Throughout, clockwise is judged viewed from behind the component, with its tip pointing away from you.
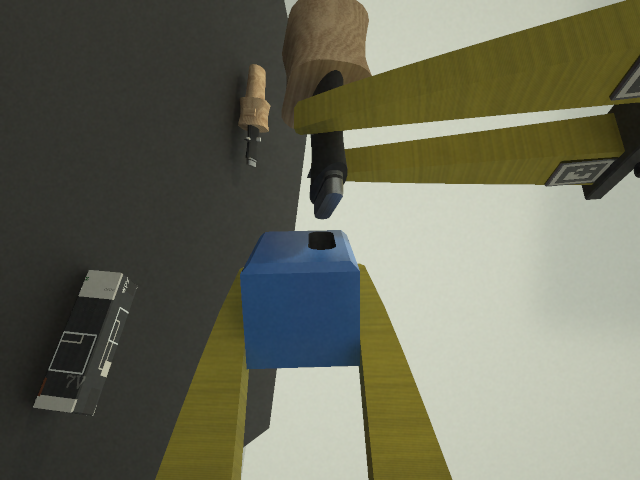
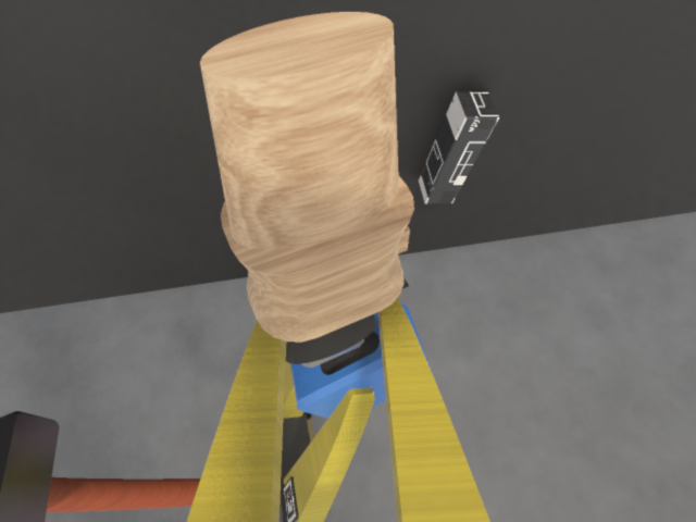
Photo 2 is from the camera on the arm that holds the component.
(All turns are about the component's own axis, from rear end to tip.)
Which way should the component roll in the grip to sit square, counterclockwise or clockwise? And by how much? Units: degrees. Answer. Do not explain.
22.7 degrees clockwise

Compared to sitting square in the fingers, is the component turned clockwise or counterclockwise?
Counterclockwise

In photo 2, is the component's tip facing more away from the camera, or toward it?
Away
